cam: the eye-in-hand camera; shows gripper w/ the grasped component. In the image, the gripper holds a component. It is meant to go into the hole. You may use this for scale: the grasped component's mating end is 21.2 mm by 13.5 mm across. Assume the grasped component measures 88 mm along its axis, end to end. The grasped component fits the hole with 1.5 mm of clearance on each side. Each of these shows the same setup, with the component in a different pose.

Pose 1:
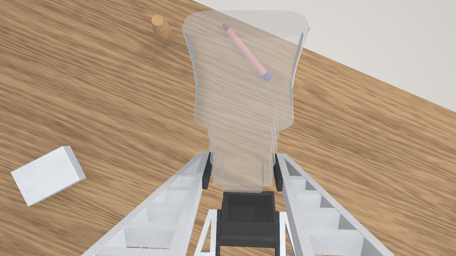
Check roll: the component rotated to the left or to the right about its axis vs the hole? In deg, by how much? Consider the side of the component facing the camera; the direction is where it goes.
0 deg
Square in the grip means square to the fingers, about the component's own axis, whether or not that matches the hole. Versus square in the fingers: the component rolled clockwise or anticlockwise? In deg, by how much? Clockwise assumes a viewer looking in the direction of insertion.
0 deg
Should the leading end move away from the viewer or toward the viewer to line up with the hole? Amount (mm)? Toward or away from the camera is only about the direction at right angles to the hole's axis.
Toward, 7.2 mm
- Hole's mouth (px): (248, 206)
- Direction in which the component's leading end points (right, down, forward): [0.02, 0.74, 0.67]

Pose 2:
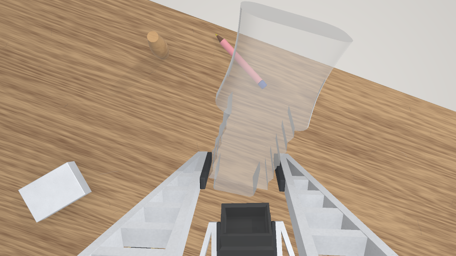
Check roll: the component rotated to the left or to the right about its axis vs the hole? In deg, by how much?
Left, 2 deg
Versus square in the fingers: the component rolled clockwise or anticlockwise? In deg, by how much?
Anticlockwise, 1 deg
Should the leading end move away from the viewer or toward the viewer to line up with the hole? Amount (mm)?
Toward, 5.1 mm
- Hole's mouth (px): (245, 218)
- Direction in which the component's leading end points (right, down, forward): [-0.25, 0.79, 0.57]

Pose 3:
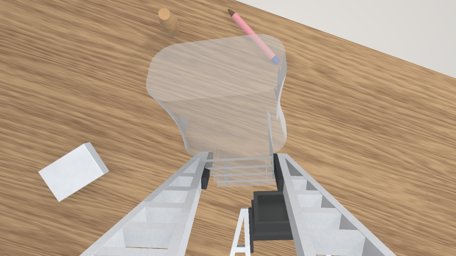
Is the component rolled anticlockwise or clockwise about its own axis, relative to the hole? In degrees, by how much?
Clockwise, 2 deg
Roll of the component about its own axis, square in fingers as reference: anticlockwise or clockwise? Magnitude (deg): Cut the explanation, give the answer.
Anticlockwise, 1 deg
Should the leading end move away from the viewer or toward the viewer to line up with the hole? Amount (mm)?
Toward, 4.5 mm
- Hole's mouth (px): (278, 206)
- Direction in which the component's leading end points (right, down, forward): [0.17, 0.51, 0.84]

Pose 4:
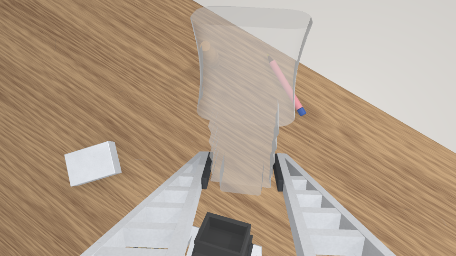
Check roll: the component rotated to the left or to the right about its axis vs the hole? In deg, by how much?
Right, 10 deg
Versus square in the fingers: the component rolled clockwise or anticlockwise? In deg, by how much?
Clockwise, 5 deg
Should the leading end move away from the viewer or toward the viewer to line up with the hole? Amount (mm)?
Toward, 6.2 mm
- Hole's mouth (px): (223, 232)
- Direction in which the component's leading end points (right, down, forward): [-0.01, 0.79, 0.61]

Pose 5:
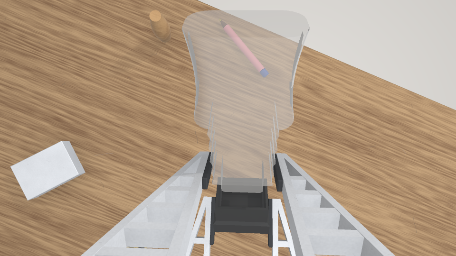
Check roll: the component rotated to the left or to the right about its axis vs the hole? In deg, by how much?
0 deg
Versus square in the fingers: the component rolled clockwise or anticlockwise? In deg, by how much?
0 deg
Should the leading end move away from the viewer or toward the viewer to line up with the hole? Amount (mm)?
0.0 mm
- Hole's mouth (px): (241, 192)
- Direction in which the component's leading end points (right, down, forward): [0.02, 0.74, 0.67]

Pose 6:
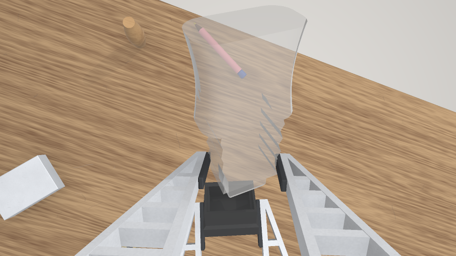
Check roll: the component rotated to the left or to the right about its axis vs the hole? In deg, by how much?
Right, 21 deg
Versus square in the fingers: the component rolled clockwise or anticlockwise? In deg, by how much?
Anticlockwise, 26 deg
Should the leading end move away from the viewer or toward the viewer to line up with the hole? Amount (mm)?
Toward, 0.3 mm
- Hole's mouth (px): (229, 196)
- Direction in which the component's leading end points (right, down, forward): [0.02, 0.74, 0.67]

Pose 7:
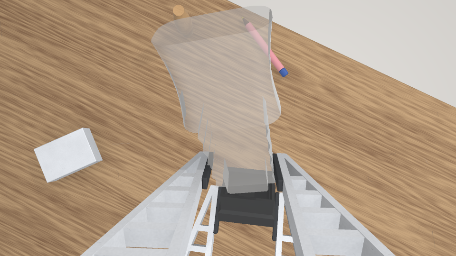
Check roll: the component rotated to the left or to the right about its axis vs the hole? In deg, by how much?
Right, 5 deg
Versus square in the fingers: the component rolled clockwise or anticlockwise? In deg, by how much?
0 deg
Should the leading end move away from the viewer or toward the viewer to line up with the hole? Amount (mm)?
Away, 3.4 mm
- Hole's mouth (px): (248, 183)
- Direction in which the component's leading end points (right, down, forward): [0.19, 0.74, 0.64]

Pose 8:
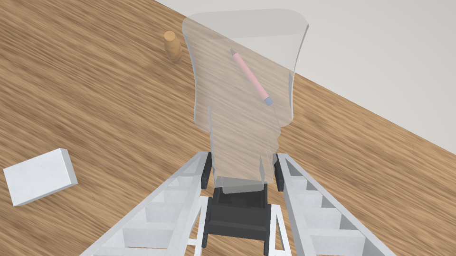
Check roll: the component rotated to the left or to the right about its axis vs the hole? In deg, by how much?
Right, 11 deg
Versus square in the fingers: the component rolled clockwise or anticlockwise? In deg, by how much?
Anticlockwise, 8 deg
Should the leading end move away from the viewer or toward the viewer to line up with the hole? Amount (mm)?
Toward, 3.0 mm
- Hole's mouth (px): (240, 192)
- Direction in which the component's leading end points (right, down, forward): [0.02, 0.74, 0.67]
